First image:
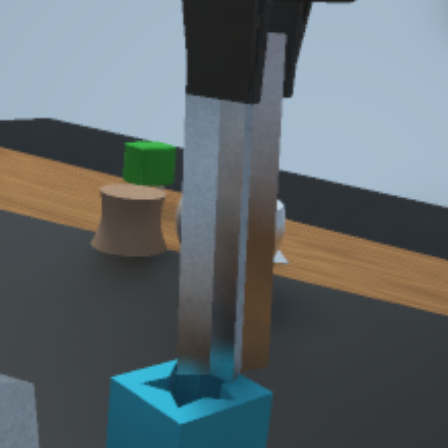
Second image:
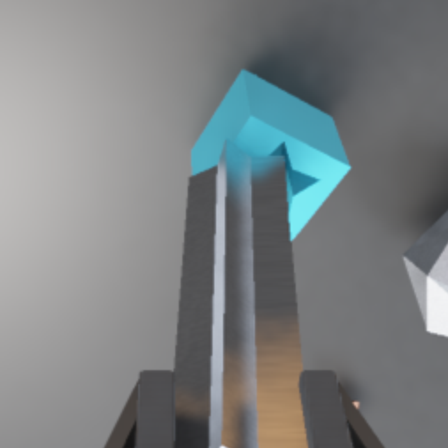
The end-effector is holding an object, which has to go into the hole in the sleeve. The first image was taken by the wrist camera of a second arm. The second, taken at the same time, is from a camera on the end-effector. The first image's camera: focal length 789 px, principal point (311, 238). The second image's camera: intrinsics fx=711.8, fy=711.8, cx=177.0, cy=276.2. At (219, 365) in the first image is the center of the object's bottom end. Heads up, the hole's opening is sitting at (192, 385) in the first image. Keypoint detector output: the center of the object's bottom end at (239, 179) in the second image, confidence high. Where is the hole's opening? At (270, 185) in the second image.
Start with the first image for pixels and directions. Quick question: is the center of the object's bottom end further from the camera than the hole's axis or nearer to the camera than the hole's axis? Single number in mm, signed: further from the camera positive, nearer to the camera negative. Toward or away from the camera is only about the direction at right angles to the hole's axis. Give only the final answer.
8

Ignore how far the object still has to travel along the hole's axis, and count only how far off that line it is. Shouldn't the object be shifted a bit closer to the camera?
Yes

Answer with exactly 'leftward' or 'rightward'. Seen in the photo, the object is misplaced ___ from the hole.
rightward

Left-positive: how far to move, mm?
7 mm

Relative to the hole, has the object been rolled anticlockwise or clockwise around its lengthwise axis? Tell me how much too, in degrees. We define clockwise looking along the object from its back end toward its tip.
anticlockwise, 28°

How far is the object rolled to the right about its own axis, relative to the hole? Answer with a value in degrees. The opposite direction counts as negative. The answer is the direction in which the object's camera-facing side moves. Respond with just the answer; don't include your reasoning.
28

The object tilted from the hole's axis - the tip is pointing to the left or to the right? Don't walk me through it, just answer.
right

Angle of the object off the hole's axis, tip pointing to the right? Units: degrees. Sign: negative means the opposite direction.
4

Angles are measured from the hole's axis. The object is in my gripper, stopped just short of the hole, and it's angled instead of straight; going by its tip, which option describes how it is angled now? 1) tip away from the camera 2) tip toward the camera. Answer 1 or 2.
2

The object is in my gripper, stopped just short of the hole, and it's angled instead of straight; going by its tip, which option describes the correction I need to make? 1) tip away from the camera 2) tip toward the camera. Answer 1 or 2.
1
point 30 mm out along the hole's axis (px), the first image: (202, 290)
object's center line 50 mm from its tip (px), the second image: (240, 301)
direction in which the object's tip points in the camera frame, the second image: [0.06, -0.70, 0.72]
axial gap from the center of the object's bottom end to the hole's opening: 3 mm
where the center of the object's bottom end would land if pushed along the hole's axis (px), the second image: (238, 173)
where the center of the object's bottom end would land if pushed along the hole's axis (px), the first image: (218, 375)

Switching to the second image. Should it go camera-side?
No.
